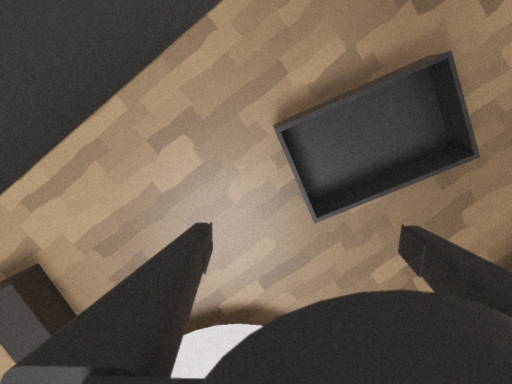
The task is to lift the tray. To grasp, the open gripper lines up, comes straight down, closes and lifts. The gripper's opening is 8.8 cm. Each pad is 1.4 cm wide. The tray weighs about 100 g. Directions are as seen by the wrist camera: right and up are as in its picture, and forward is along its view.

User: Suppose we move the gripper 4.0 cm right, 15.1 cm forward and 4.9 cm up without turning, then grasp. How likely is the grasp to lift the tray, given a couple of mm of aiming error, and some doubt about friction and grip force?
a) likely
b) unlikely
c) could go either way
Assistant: a

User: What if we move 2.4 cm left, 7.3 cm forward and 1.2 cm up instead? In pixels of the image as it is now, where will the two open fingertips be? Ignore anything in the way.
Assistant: [190, 205] and [319, 206]
